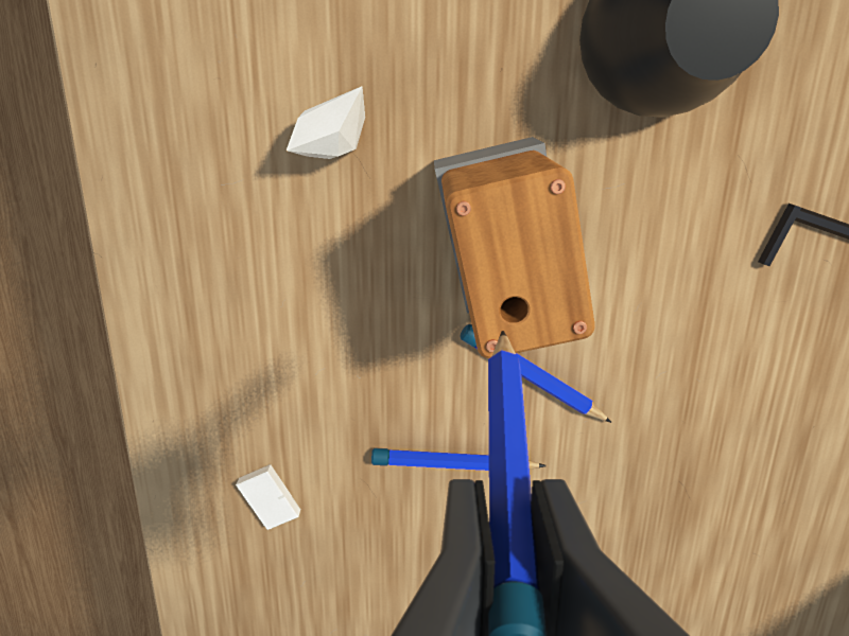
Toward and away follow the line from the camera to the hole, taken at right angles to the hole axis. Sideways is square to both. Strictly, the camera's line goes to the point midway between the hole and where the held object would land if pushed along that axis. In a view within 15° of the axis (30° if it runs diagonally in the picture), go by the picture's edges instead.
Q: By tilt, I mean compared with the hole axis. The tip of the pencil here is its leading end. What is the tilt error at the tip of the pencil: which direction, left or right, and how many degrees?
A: Right, 8.0°
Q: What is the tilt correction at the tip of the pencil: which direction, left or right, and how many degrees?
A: Left, 8.0°
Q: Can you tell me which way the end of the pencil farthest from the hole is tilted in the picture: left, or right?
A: Left
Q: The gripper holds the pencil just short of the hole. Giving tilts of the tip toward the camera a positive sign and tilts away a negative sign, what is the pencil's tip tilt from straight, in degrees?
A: +7.8°
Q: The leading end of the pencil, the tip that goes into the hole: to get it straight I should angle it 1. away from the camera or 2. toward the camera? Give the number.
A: 1
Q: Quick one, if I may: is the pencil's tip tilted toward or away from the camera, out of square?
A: Toward
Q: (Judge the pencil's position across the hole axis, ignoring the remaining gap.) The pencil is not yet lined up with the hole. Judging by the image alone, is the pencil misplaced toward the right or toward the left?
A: Toward the left
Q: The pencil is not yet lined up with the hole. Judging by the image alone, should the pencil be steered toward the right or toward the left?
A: Toward the right
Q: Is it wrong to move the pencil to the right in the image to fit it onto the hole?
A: No
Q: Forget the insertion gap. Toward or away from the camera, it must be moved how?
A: Away from the camera
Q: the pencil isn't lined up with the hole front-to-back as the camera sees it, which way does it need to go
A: back, away from the camera
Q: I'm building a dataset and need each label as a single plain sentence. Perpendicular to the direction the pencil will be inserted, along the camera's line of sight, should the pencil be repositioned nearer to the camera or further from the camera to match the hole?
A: It should be repositioned further from the camera.
